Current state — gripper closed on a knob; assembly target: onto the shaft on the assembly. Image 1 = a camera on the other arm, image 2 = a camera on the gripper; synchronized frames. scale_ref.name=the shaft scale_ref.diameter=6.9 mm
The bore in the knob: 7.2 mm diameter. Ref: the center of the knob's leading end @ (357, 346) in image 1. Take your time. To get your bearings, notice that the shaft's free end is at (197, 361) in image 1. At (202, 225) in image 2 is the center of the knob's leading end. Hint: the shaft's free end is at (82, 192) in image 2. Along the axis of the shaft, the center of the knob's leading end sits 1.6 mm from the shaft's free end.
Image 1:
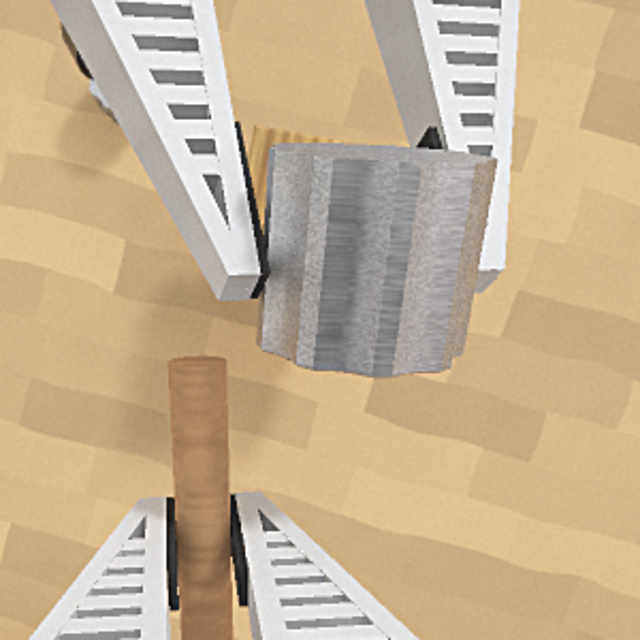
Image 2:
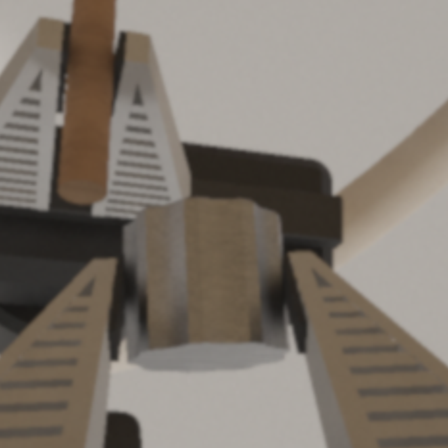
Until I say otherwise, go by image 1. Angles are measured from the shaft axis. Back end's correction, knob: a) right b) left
b
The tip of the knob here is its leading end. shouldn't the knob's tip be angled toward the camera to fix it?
yes
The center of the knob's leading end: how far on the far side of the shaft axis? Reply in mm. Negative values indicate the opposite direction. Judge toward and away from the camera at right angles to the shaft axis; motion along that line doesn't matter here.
-1.2
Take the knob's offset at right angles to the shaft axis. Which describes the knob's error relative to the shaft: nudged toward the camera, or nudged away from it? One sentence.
It's nudged toward the camera.
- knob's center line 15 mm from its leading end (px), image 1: (373, 207)
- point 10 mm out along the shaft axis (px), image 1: (193, 273)
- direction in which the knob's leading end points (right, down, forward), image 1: [-0.04, 0.89, 0.45]
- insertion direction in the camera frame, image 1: [0.03, 0.93, 0.36]
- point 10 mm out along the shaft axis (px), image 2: (78, 255)
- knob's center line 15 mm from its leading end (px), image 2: (207, 321)
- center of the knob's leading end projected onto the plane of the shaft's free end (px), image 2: (202, 215)
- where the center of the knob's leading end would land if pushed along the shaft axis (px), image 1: (356, 360)
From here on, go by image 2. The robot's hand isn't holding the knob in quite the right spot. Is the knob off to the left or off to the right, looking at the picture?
It's off to the right.
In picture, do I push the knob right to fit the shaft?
No
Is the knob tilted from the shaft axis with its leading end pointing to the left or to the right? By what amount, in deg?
3° left
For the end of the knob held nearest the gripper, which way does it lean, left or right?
right
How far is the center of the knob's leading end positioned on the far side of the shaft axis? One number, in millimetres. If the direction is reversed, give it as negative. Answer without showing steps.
5.9
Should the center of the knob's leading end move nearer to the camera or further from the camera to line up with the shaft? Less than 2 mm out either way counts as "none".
nearer
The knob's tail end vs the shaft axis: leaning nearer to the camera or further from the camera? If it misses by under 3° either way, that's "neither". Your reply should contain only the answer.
further
